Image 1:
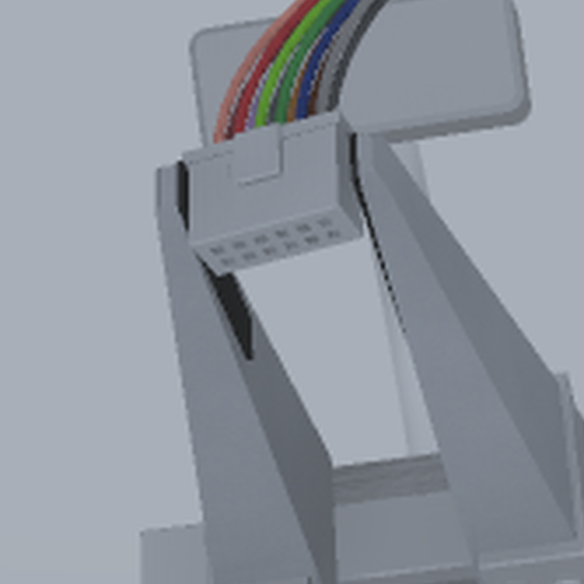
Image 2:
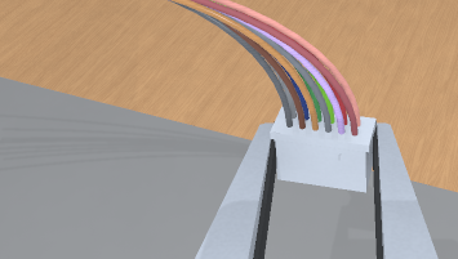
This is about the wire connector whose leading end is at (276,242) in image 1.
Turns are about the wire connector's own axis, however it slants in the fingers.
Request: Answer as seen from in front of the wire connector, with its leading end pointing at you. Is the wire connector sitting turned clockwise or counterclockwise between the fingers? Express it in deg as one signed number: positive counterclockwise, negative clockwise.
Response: 12

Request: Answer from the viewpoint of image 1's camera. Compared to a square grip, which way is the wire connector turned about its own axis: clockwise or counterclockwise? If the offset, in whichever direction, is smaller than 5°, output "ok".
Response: Counterclockwise

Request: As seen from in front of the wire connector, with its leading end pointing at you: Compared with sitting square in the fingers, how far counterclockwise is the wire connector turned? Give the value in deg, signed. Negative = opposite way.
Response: 12

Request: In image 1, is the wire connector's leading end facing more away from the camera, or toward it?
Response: Toward
